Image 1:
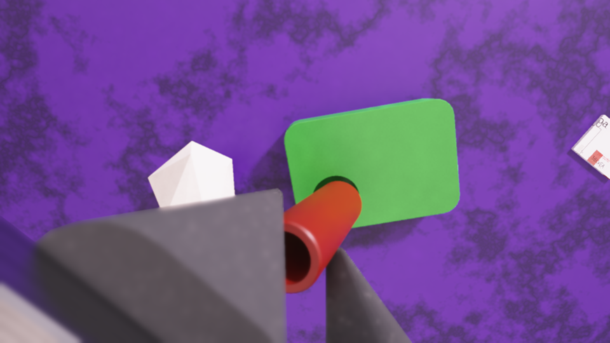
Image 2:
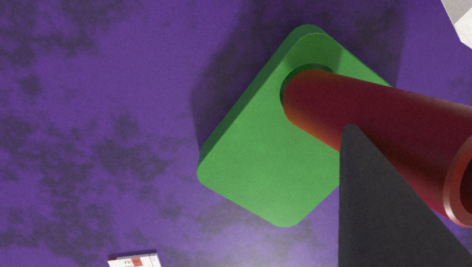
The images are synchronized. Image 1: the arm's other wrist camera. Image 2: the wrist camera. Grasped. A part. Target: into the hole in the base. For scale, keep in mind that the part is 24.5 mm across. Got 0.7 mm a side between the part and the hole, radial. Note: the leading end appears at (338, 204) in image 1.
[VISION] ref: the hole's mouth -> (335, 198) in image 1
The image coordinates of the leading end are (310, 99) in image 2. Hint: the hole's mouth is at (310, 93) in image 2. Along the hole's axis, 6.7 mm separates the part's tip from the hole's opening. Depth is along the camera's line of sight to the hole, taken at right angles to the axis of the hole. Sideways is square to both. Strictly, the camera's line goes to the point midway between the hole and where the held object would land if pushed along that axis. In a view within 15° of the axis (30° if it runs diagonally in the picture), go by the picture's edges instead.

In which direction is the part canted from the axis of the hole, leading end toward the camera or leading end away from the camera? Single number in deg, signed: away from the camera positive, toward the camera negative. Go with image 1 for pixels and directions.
10.7
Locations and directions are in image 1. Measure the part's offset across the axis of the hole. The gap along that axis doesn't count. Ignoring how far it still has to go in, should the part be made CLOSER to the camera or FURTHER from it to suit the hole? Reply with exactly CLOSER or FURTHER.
CLOSER
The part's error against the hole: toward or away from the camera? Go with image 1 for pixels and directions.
Away
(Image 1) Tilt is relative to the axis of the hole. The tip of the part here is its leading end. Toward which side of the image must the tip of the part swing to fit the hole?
Left
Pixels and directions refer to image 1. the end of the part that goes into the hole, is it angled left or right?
right
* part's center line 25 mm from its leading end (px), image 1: (326, 216)
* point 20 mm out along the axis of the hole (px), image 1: (339, 211)
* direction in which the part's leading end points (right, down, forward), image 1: [0.32, -0.13, 0.94]
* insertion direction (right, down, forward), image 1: [-0.01, -0.23, 0.97]
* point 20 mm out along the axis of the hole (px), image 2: (320, 113)
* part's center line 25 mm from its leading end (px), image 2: (346, 114)
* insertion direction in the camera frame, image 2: [0.00, -0.47, 0.88]
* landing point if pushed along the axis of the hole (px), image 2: (307, 93)
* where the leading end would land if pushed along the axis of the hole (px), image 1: (337, 200)
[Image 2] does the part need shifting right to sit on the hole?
yes
